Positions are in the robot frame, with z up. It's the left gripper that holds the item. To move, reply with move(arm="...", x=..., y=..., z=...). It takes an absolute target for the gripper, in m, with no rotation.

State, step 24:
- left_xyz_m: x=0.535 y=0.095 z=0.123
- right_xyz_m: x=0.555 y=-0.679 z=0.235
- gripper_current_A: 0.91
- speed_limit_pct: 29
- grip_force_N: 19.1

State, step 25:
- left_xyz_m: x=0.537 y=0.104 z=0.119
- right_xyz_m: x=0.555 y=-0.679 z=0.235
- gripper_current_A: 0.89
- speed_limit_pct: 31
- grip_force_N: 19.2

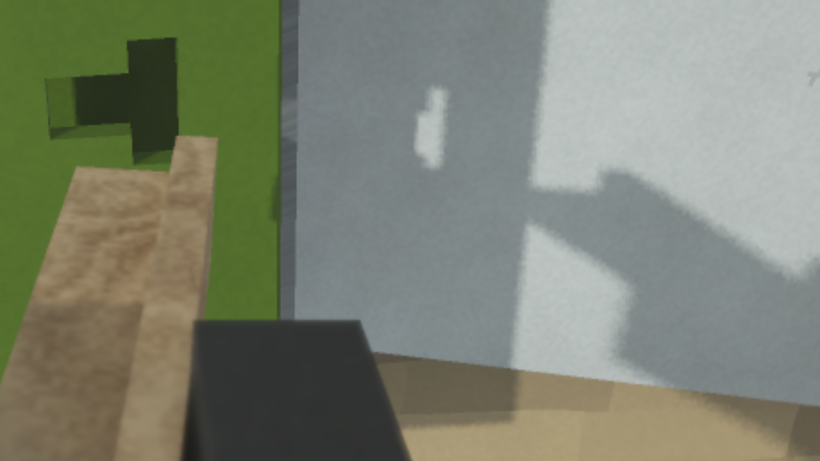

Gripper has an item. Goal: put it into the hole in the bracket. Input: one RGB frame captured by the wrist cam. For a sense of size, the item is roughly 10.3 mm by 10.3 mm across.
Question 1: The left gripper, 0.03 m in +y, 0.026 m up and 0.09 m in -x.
move(arm="left", x=0.447, y=0.134, z=0.145)

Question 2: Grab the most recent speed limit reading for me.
31%
